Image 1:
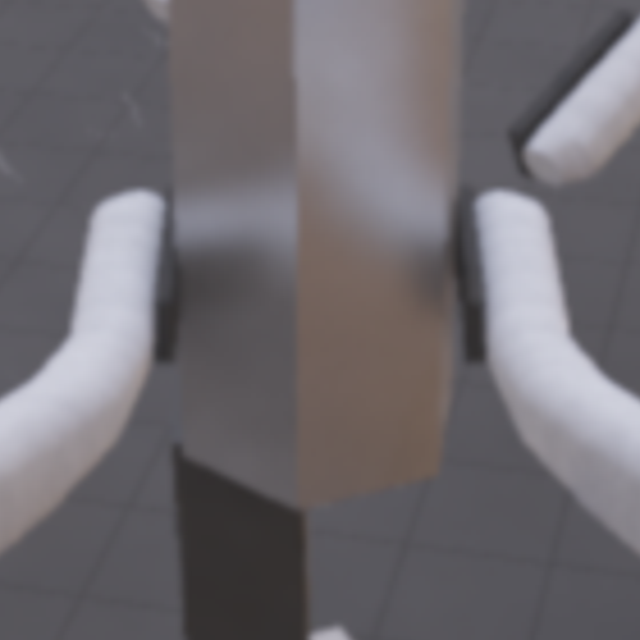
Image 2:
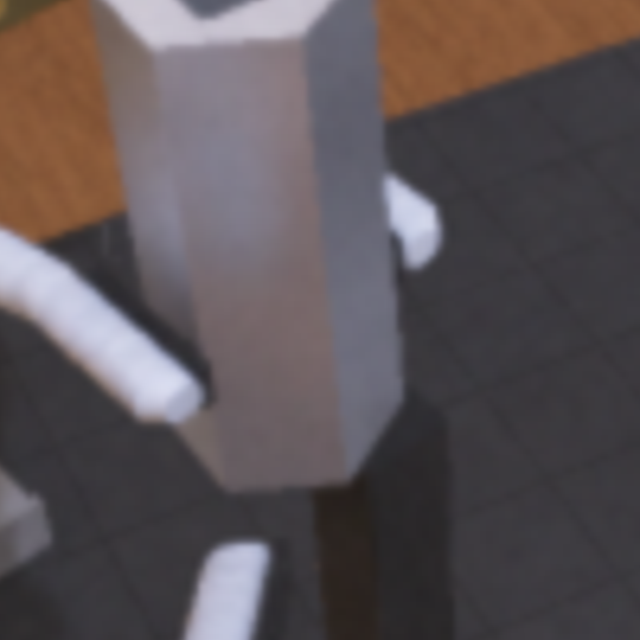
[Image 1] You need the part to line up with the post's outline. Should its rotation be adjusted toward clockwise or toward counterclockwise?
It should be adjusted toward counterclockwise.
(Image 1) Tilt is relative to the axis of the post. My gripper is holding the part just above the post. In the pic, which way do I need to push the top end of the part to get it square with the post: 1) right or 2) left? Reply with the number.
2
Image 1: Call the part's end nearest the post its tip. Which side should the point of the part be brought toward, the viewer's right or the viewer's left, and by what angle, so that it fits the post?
The viewer's right, 2°
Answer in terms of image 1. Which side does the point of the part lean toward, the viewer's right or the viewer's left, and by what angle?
The viewer's left, 2°
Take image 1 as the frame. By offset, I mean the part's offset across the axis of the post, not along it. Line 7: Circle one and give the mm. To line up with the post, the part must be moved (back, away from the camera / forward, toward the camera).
Back, away from the camera, 5.2 mm
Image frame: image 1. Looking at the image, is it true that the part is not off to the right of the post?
No
